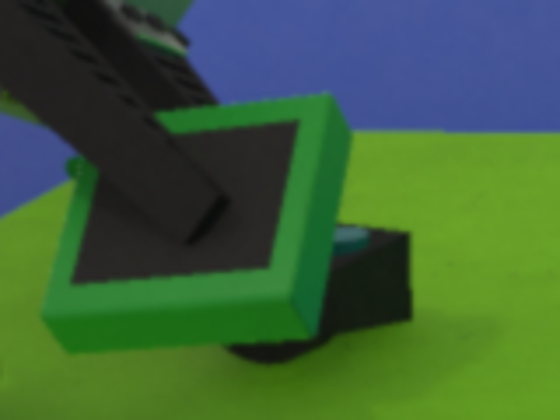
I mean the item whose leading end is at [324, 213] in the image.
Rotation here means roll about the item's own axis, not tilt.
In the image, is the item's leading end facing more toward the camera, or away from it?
Toward
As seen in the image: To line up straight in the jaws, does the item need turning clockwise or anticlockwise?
Anticlockwise
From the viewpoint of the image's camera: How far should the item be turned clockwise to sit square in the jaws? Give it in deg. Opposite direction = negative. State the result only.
-25
